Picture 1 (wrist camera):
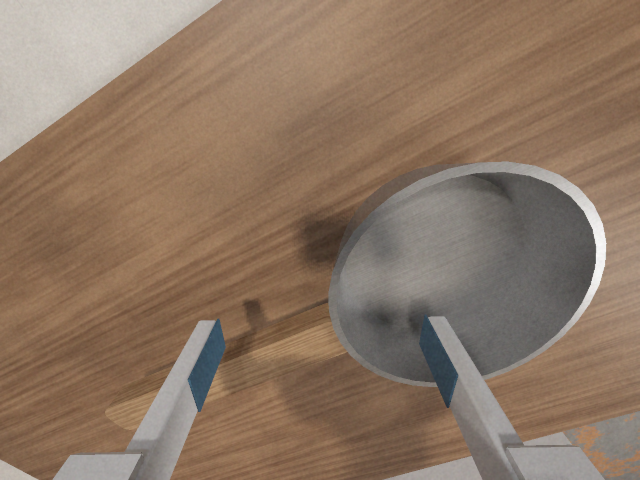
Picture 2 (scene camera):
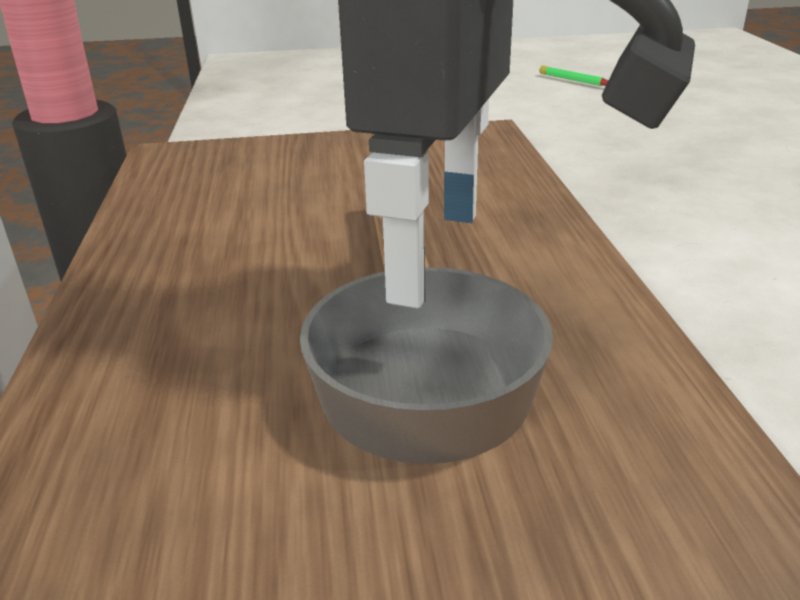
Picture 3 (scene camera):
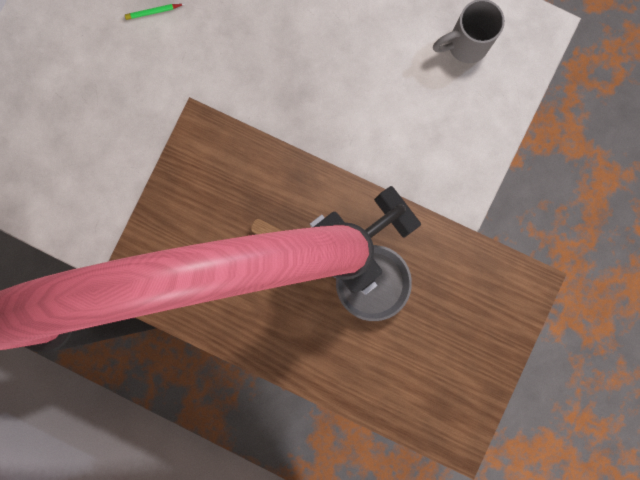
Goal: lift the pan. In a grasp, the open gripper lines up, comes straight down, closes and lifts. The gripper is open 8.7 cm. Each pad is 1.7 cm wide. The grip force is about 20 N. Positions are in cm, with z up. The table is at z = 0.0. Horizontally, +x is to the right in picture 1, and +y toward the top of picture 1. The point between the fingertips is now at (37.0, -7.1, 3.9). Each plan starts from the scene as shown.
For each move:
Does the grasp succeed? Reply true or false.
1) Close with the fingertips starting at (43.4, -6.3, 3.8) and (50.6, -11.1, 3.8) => false
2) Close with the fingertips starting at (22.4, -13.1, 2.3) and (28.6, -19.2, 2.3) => false
